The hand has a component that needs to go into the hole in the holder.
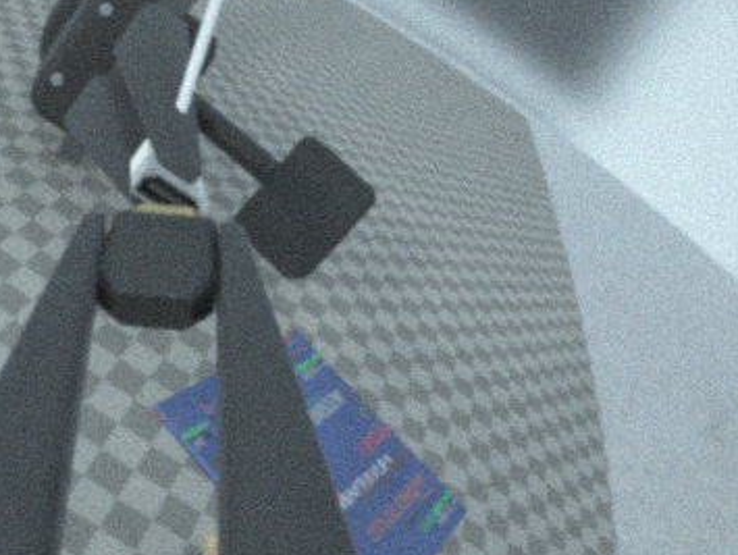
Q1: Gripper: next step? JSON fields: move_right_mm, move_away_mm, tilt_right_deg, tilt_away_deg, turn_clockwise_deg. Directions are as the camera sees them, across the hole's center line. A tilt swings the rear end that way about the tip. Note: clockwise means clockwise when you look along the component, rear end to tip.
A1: {"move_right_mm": 1.1, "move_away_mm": 1.1, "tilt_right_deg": 7, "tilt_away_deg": -6, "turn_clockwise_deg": 32}
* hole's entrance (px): (170,198)
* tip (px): (167,215)
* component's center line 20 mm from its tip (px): (159,267)
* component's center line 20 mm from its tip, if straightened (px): (172,254)
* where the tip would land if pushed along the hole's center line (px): (164,194)
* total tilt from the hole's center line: 10 degrees
